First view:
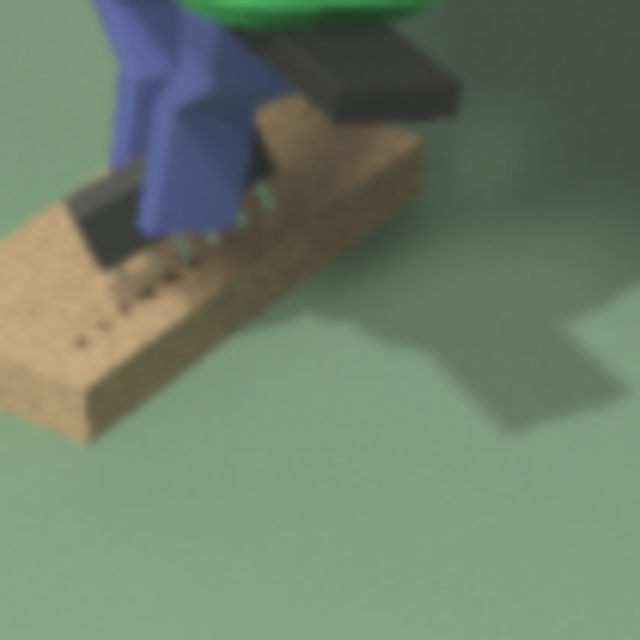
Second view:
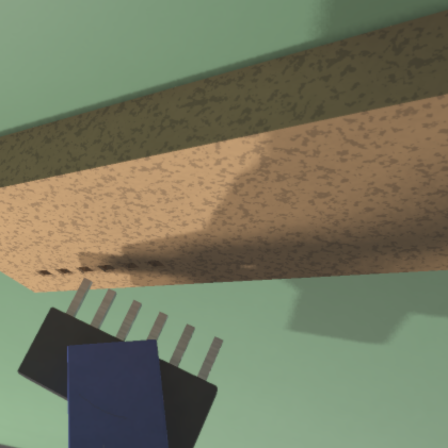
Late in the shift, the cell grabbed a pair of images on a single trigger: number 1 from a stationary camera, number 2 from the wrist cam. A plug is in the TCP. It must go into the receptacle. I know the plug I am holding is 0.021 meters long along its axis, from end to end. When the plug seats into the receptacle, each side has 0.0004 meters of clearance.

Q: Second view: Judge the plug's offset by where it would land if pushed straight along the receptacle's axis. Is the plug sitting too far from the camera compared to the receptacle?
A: No

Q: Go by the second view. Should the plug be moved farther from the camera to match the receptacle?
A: Yes

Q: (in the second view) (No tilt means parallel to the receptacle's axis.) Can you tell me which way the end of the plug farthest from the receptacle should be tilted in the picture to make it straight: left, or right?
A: Right

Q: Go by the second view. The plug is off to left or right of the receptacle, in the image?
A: Right

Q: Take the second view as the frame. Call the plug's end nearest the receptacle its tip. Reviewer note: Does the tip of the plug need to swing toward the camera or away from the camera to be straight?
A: The tip needs to swing 7° away from the camera.

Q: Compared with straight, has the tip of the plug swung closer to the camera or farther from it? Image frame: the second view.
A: closer
